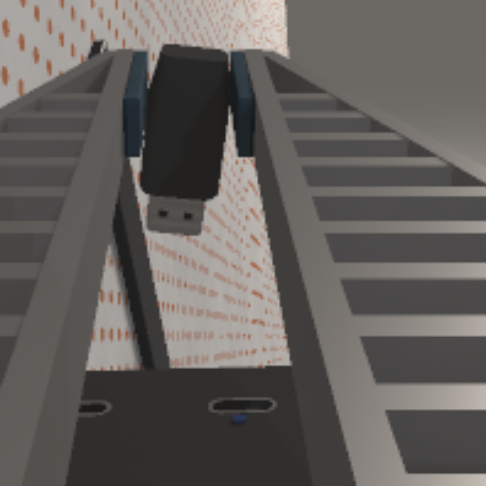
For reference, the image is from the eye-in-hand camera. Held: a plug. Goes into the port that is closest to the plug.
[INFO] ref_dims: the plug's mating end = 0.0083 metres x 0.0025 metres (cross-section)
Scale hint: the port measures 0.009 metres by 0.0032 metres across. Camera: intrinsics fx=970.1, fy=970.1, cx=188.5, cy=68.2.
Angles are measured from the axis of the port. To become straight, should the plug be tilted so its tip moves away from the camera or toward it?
It should be tilted so its tip moves toward the camera.
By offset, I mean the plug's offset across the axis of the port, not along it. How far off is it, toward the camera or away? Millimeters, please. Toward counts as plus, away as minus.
-2.7 mm
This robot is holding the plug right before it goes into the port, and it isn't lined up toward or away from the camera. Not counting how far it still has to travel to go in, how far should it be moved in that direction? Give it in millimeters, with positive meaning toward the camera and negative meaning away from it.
+2.7 mm
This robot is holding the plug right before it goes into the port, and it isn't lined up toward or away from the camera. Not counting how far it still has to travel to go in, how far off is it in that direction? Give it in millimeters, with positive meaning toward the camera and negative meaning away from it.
-2.7 mm
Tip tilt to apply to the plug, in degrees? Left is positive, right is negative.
-11°
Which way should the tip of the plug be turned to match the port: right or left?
Right
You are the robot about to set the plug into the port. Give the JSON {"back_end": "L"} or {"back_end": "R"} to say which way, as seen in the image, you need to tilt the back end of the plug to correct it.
{"back_end": "L"}
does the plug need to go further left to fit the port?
no
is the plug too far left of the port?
yes
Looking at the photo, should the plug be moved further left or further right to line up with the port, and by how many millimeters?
Further right, 7.8 mm
